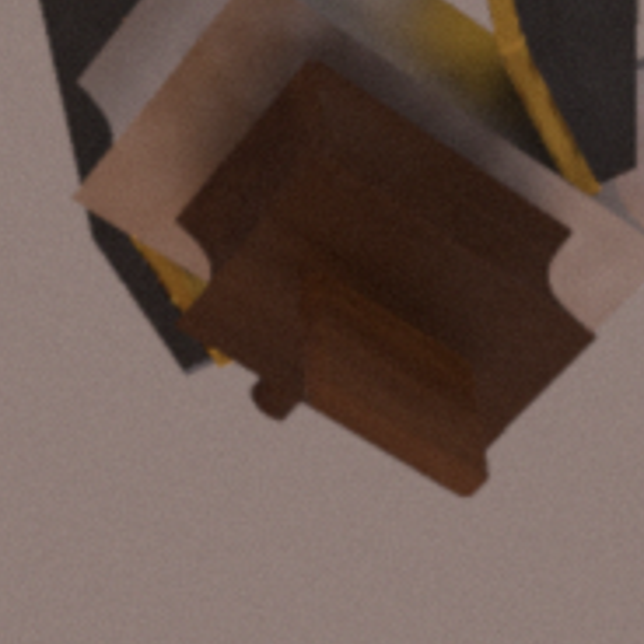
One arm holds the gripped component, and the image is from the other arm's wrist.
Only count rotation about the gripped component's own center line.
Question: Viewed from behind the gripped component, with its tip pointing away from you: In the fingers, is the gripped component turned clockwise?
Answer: Yes
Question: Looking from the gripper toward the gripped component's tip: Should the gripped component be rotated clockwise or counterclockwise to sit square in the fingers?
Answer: Counterclockwise
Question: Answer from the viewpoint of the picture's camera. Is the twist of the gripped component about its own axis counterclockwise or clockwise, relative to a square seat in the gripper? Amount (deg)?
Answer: Counterclockwise, 25°
